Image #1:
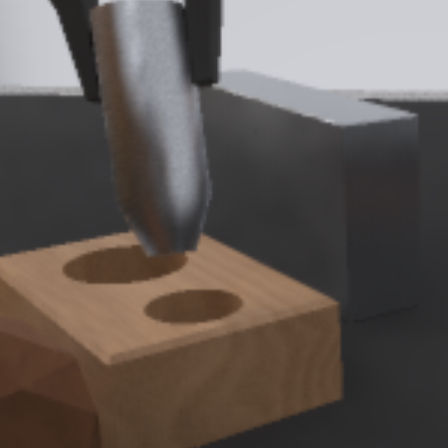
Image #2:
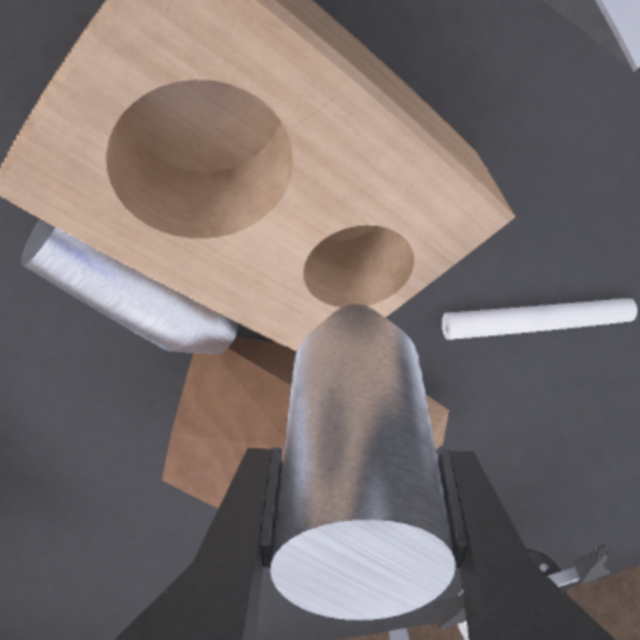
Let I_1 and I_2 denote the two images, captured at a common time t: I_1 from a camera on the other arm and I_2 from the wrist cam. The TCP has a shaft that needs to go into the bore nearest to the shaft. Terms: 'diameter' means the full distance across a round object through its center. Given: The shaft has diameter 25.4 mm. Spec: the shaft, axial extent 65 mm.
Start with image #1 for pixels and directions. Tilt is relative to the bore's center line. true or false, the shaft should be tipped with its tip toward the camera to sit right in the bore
false
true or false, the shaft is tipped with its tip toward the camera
true
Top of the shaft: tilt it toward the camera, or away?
Toward
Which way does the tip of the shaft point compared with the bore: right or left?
Right
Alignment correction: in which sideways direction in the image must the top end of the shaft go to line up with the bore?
Right
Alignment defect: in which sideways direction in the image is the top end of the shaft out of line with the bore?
Left
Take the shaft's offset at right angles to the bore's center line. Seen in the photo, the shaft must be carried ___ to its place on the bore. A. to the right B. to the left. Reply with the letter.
A
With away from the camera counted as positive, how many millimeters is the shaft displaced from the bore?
-1.4 mm
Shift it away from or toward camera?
Away
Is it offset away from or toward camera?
Toward
